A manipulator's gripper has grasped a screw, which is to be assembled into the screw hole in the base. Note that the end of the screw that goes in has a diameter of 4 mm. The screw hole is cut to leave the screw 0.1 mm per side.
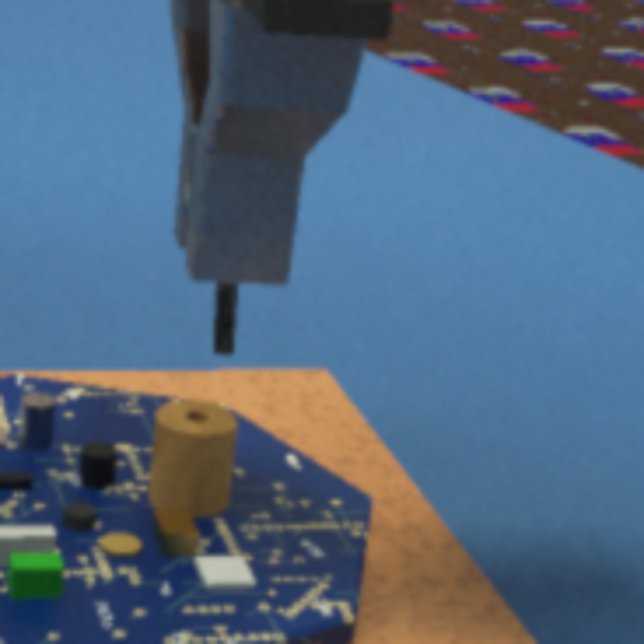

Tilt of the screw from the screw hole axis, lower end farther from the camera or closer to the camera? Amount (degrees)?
Hard to tell from this view: somewhere between 22° closer and 8° farther. A closer look or another angle would help.

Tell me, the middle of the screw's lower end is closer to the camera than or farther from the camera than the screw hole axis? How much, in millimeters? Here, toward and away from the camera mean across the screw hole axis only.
farther, 0.8 mm

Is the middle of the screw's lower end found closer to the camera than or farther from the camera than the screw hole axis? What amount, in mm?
farther, 0.8 mm

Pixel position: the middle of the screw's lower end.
(223, 352)

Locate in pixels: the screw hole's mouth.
(196, 415)

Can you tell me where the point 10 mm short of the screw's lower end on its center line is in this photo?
(226, 298)

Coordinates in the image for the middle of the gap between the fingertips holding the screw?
(229, 257)

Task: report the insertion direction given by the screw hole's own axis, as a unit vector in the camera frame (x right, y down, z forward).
[-0.09, 0.94, 0.33]

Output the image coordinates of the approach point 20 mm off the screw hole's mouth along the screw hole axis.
(207, 310)

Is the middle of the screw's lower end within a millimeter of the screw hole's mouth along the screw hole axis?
no

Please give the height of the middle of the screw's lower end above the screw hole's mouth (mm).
12.2 mm

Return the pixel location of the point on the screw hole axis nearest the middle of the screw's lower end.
(203, 351)

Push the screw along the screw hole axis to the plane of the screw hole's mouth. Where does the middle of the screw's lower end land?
(216, 415)
